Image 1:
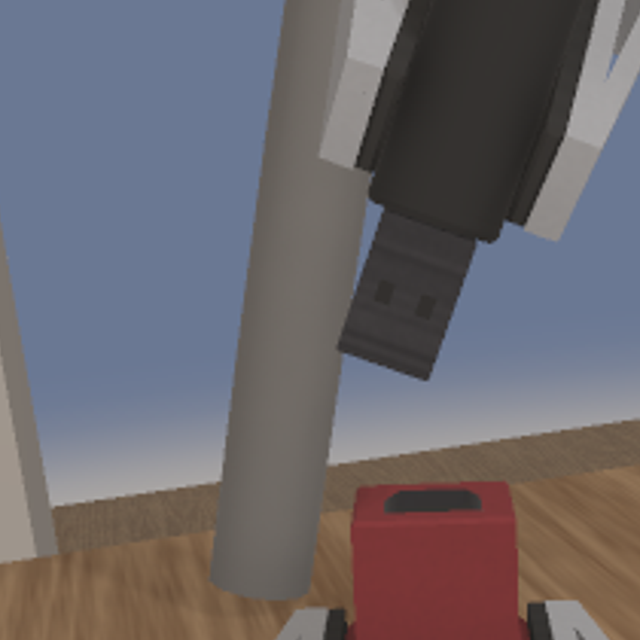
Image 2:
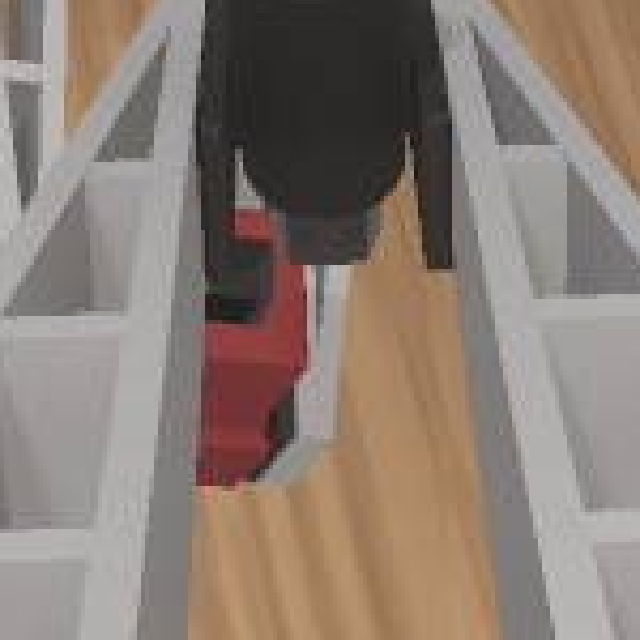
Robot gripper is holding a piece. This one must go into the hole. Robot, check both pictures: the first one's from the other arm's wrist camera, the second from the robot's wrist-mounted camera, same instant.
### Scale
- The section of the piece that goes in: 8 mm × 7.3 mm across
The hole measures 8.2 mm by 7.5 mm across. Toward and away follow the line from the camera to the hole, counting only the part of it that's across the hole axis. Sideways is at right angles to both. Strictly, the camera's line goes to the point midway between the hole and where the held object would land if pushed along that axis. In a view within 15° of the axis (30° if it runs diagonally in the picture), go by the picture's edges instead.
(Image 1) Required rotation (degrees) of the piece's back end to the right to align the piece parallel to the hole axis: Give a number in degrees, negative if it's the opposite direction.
-21.6
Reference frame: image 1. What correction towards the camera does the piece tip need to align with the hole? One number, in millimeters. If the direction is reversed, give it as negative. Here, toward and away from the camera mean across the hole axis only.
0
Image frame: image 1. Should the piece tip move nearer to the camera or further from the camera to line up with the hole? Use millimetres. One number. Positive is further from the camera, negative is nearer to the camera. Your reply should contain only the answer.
0
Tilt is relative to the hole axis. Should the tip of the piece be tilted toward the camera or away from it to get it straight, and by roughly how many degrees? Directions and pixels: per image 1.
Away from the camera, 2.7°
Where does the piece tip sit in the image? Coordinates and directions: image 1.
(382, 361)
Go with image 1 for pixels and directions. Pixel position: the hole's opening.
(432, 500)
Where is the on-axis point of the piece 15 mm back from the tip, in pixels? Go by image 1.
(443, 186)
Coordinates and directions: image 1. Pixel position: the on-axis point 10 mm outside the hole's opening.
(428, 384)
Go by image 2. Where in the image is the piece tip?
(326, 219)
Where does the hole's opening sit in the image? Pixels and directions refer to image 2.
(224, 278)
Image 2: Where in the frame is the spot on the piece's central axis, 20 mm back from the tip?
(321, 94)
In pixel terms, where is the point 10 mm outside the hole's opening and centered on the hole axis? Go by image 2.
(267, 222)
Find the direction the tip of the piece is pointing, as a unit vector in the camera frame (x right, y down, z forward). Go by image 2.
[0.05, 0.47, 0.88]
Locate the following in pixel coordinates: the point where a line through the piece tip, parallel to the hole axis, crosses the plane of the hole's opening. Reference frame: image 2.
(271, 287)
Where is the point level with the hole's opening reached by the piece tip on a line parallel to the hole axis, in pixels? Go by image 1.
(388, 501)
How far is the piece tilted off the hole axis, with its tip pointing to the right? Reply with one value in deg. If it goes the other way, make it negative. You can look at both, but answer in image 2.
15.7
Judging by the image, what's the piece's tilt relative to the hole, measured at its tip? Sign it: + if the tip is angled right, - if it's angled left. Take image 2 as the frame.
15.7°
